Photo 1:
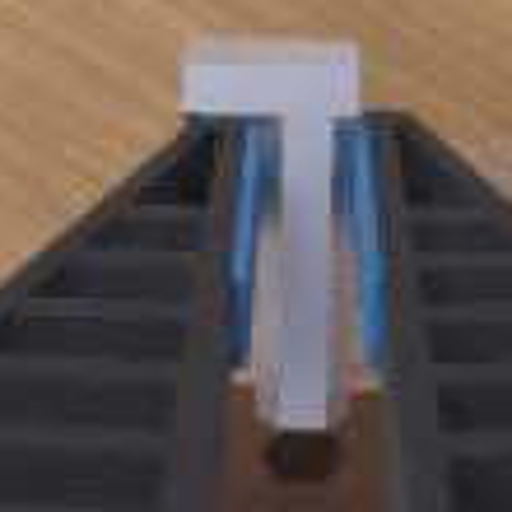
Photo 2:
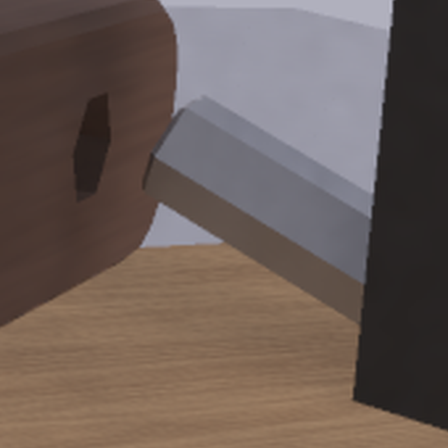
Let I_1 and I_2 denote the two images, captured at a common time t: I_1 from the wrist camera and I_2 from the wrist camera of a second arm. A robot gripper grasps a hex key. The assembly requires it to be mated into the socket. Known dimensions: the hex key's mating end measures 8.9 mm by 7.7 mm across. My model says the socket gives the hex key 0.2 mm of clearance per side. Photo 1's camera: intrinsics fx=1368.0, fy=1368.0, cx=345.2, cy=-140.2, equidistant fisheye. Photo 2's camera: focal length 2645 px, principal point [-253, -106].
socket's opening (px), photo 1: [304, 455]
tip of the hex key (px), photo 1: [302, 420]
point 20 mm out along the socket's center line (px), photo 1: [298, 294]
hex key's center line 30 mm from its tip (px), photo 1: [308, 115]
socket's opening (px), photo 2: [92, 147]
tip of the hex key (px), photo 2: [168, 140]
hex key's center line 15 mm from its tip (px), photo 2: [341, 244]
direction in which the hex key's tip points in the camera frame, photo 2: [-0.80, -0.48, 0.36]
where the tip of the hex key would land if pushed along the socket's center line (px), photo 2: [93, 127]
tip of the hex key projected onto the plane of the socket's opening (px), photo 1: [304, 465]

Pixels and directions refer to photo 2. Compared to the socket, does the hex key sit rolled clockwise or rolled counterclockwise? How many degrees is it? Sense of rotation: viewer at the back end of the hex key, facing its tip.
counterclockwise, 6°

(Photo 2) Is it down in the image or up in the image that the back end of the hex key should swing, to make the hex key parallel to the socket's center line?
up

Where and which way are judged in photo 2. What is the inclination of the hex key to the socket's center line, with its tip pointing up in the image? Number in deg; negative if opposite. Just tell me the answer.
+21

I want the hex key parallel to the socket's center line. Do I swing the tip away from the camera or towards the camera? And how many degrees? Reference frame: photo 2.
away, 4°

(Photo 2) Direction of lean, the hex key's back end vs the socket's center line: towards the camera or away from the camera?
away

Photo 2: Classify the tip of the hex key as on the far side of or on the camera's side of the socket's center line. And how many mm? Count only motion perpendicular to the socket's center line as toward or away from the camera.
camera's side, 0.5 mm

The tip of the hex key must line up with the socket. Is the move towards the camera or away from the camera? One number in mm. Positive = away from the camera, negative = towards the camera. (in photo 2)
+0.5

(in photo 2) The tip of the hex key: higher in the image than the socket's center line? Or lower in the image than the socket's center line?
higher

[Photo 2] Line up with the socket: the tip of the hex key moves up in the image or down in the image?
down

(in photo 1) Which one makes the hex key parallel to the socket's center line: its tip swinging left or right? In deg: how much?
right, 3°

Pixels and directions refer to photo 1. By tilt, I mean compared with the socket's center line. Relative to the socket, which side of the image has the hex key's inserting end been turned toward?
Left

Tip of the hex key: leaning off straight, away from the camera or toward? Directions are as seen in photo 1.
Toward
